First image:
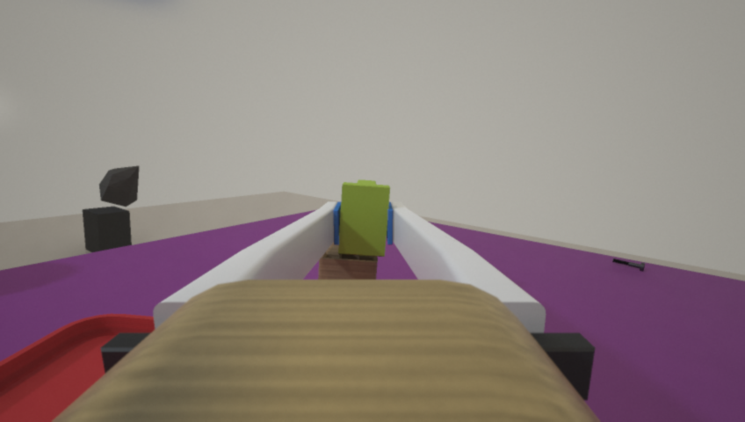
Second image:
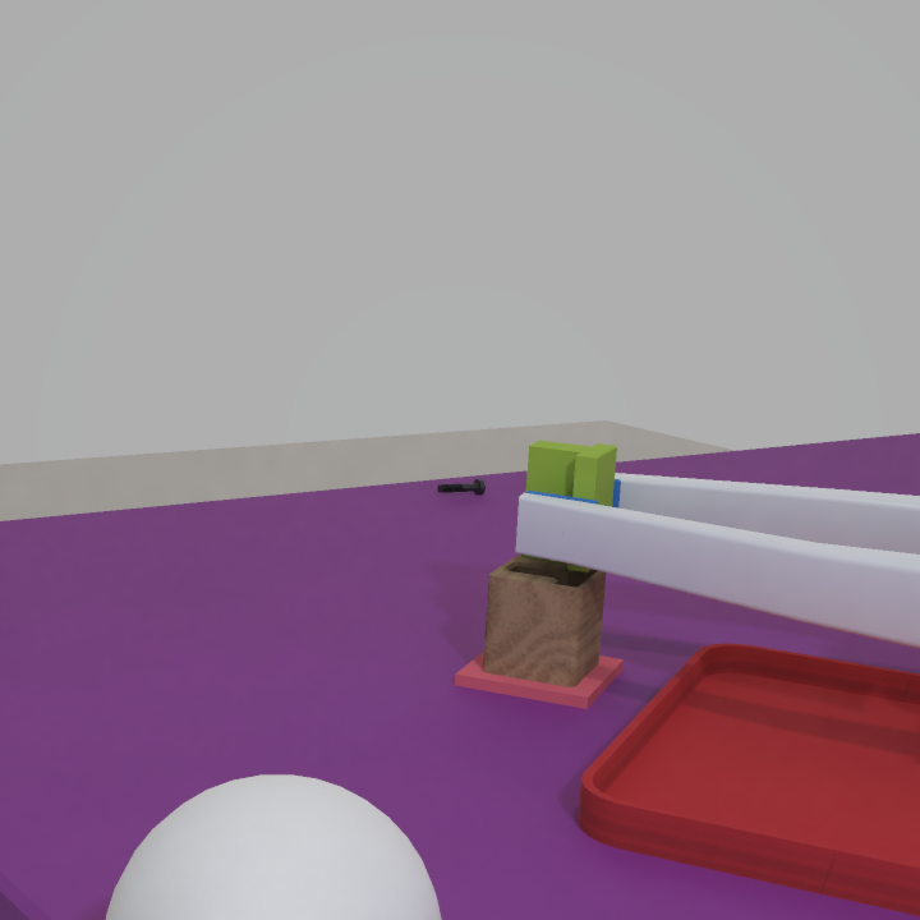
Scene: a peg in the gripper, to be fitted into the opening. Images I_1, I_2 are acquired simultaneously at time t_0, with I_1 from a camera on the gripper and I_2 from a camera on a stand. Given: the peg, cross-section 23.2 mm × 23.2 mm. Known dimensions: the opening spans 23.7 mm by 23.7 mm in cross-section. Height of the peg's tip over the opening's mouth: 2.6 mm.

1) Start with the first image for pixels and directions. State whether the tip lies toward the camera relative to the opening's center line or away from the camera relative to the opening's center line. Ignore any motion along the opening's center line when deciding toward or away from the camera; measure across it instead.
toward
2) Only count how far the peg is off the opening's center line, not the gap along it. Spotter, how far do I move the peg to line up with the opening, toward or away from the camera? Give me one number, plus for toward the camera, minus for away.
-2 mm
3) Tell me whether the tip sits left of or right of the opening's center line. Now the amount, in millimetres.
right, 6 mm
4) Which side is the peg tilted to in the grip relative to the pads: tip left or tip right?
left
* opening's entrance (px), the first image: [350, 251]
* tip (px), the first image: [362, 248]
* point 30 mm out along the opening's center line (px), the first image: [353, 196]
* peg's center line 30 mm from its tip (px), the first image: [365, 192]
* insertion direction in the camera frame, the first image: [-0.07, 0.98, 0.19]
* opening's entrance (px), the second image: [548, 571]
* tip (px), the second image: [561, 559]
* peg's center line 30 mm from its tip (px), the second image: [569, 464]
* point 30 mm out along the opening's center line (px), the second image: [555, 475]
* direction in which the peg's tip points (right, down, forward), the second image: [-0.06, 0.98, 0.18]
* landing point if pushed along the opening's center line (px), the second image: [561, 568]
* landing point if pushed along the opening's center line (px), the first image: [361, 253]
